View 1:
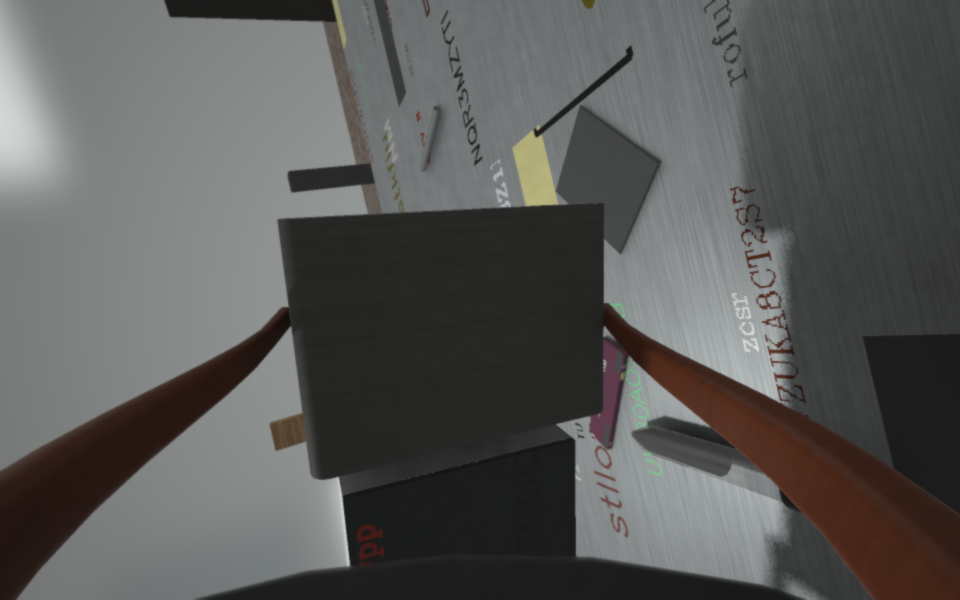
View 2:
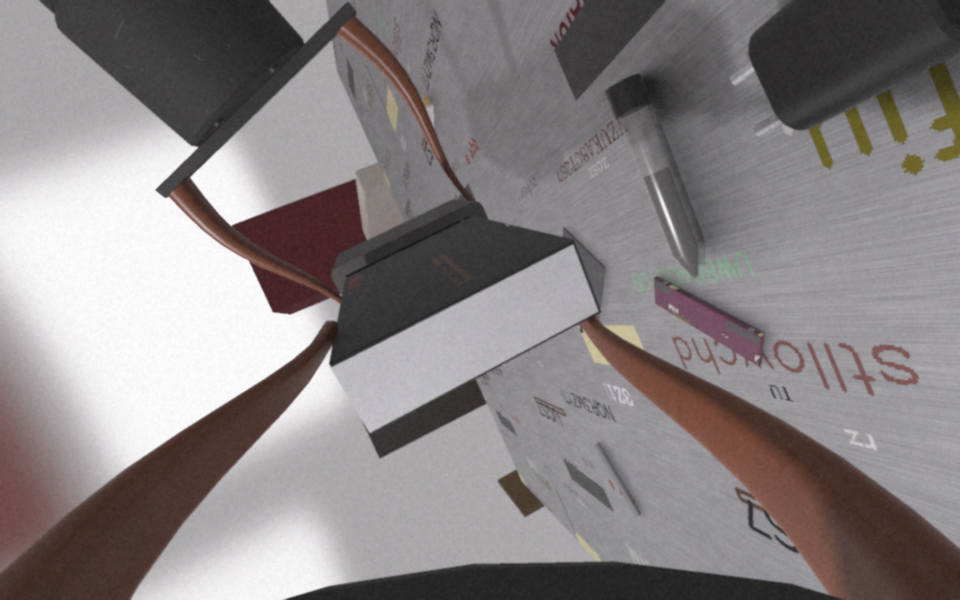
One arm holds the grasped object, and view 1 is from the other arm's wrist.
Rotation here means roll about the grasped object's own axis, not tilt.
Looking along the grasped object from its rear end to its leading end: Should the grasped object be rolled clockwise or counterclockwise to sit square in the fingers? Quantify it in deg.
clockwise, 22°
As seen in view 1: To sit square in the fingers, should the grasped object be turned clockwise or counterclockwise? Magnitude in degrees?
counterclockwise, 22°
